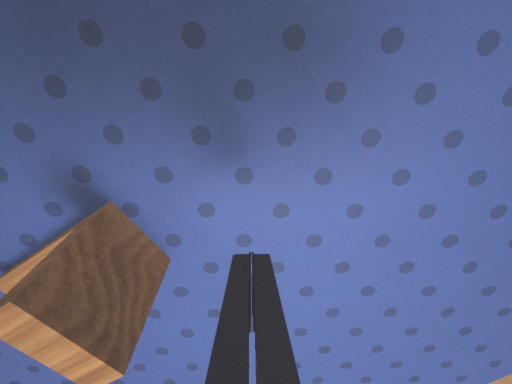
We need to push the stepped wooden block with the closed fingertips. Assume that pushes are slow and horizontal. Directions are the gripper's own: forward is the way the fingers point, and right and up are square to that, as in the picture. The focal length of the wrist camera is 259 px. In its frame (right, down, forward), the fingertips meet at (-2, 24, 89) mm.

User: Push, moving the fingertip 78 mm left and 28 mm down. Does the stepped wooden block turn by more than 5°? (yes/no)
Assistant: yes

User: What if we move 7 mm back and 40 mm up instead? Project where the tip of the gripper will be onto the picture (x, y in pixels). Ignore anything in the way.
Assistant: (250, 156)

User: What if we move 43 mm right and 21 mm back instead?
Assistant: (409, 313)
